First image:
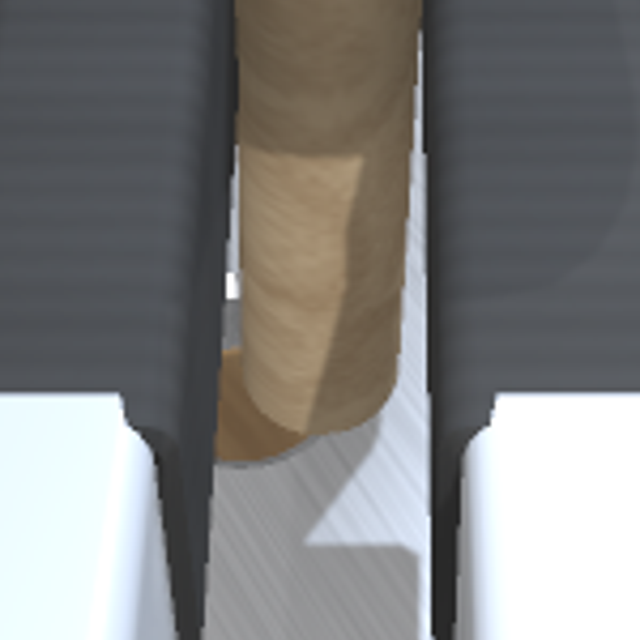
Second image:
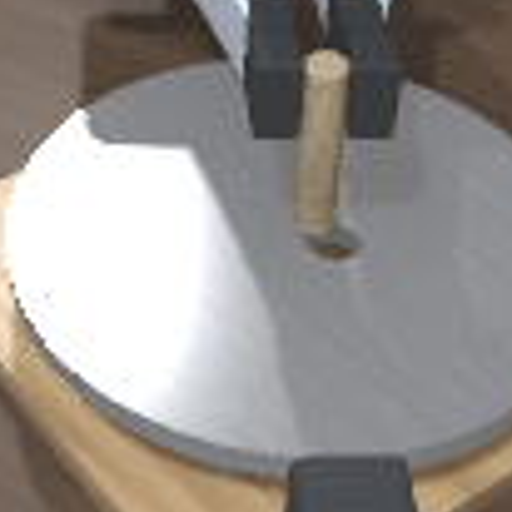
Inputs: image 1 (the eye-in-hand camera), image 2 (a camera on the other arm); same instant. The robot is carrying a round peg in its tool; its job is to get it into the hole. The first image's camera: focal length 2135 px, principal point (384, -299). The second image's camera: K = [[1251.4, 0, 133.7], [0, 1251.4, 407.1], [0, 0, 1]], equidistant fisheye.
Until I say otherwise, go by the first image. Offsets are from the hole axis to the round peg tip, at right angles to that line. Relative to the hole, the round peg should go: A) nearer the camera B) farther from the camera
B
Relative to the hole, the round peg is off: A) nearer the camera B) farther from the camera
A
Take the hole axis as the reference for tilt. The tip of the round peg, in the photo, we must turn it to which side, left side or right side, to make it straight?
right
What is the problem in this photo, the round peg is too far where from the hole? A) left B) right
B
